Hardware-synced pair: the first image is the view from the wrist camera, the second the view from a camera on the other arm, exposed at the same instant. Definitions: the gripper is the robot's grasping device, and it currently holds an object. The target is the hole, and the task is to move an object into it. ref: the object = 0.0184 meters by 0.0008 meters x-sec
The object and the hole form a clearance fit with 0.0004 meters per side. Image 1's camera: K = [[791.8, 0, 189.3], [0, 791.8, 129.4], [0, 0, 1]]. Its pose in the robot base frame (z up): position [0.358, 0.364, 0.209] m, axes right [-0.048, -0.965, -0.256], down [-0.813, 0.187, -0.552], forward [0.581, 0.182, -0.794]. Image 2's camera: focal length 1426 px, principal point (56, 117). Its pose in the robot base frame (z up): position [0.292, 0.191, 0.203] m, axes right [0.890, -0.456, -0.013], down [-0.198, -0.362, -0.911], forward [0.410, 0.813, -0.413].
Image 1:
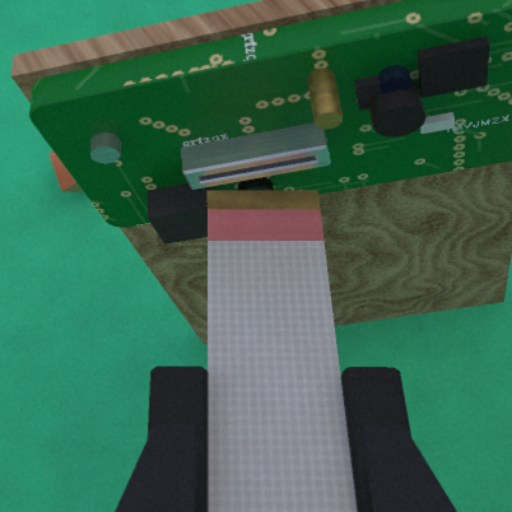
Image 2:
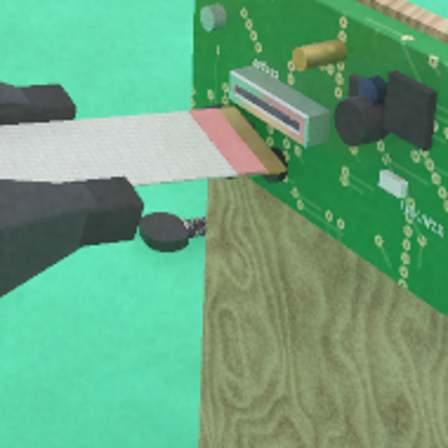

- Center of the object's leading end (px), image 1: (262, 191)
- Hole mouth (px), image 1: (256, 169)
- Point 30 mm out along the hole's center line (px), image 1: (277, 350)
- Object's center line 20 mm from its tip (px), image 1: (269, 297)
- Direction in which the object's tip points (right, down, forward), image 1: [0.01, -0.74, 0.67]
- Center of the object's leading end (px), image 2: (259, 138)
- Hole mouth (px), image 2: (265, 108)
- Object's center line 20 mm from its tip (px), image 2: (161, 147)
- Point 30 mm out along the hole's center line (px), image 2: (115, 143)
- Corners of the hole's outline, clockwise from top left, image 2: (235, 85), (298, 124), (297, 132), (234, 93)
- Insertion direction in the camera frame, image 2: [0.89, -0.20, 0.41]
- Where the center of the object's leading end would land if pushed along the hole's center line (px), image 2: (263, 137)
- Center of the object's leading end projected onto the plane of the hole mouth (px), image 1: (261, 187)
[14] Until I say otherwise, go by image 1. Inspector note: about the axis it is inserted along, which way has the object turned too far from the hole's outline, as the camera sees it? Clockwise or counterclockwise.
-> clockwise
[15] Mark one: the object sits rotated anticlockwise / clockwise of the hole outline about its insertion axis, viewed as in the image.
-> clockwise
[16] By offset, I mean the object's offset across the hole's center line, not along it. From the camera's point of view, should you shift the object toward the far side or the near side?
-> The near side
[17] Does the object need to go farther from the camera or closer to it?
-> Closer to the camera, by 6 mm.
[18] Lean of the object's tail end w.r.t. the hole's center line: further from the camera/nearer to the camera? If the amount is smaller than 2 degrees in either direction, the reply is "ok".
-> Nearer
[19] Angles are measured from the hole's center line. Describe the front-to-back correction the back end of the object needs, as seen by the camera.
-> Leaning away from the camera
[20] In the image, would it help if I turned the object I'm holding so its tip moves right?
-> No
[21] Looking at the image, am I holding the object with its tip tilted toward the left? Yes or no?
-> No
